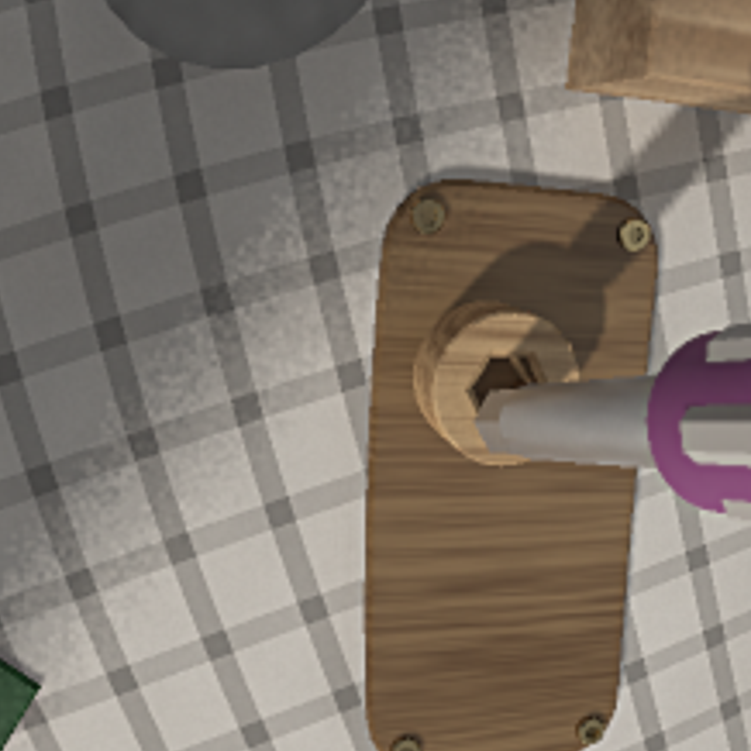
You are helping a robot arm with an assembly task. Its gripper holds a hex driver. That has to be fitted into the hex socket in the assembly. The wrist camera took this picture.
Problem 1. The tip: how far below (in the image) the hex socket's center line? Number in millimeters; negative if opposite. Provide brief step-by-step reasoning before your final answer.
Tip at (504, 421), hex socket at (509, 389)
Gap along the axis ≈ 3.4 mm
Pushed straight in, it lands at (496, 416)
Its miss has a component of 24.3 px toward the bottom of the picture
Scale that way ≈ 7.36 px/mm
Offset = 24.3 / 7.36 = 3.3 mm
So: 3.3

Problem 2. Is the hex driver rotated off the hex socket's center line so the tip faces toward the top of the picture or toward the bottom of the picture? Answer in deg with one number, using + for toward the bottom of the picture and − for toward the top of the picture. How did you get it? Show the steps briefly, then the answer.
Tip at (504, 421)
50 mm back along its center line: (709, 421)
If it were straight, that would be at (676, 539)
The difference has a component of 106.5 px toward the top of the picture
At about 10.61 px/mm, that's 106.5 / 10.61 = 10.0 mm
Its rear end leans asin(10.0 / 50) = 12° that way, so its tip points toward the bottom of the picture
So: 12
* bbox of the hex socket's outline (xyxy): [475, 357, 541, 421]
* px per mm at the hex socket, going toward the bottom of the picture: 7.4
